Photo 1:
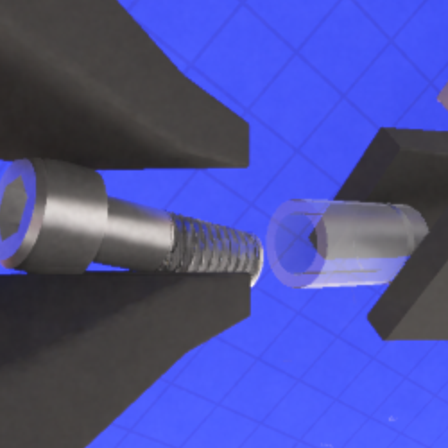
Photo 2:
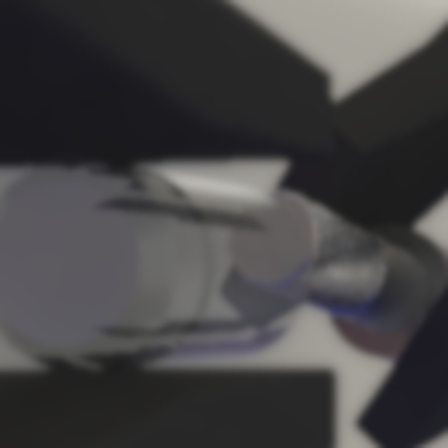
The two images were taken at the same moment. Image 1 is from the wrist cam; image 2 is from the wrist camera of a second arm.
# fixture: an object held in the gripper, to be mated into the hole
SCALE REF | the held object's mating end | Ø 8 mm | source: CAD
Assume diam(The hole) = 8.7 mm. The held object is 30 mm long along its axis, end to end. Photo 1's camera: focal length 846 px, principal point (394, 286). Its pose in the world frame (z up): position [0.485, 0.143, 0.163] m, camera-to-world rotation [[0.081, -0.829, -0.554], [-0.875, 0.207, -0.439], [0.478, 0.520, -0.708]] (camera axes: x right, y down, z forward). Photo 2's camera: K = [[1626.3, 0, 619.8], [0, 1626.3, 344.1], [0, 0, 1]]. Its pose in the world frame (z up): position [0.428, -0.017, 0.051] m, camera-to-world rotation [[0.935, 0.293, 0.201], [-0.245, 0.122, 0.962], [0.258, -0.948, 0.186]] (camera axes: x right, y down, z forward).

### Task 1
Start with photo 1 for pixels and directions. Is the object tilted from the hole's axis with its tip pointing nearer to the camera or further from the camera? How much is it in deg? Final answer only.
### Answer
3° nearer

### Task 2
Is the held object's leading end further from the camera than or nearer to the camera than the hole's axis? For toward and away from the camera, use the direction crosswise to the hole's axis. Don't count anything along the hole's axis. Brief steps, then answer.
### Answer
Photo 1: tip at (245, 262), hole at (295, 243)
Photo 2: tip at (271, 237), hole at (227, 272)
Let g be the gap along the axis, d the offset away from photo 1's camera, and s the offset downward in photo 1
s ≈ 2.5 mm
In photo 1 it looks 6.4 mm out along the axis: 0.73 g + 0.68 d - 0.01 s = 6.4
In photo 2 it looks 3.3 mm out along the axis: 0.38 g - 0.61 d - 0.7 s = 3.3
Solving: g = 10.4 mm, d = -1.8 mm
Final answer: Nearer

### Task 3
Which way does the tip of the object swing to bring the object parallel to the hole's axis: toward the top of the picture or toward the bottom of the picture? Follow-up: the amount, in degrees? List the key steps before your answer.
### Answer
Tip at (245, 262)
30 mm back along its center line: (13, 208)
If it were straight, that would be at (15, 267)
The difference has a component of 58.7 px toward the top of the picture
At about 9.77 px/mm, that's 58.7 / 9.77 = 6.0 mm
Its back end leans asin(6.0 / 30) = 12° that way, so its tip points toward the bottom of the picture
Final answer: 12° up

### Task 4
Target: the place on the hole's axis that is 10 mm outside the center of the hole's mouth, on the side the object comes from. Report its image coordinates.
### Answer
(239, 243)

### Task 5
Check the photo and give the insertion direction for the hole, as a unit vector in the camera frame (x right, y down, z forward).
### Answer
[0.65, -0.04, 0.76]

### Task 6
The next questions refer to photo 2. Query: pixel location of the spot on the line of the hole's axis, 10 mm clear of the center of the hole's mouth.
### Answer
(278, 274)

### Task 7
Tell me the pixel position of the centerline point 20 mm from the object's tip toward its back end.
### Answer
(375, 284)

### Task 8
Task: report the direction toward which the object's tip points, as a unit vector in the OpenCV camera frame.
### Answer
[-0.26, -0.15, -0.95]

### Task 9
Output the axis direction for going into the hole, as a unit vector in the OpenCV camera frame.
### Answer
[-0.16, 0.02, -0.99]

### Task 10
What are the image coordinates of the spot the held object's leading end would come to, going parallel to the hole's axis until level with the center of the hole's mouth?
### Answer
(219, 231)

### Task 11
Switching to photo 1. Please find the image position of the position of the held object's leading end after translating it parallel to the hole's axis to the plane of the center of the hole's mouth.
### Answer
(304, 261)

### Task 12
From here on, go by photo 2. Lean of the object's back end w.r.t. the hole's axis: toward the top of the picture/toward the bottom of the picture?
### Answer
Down
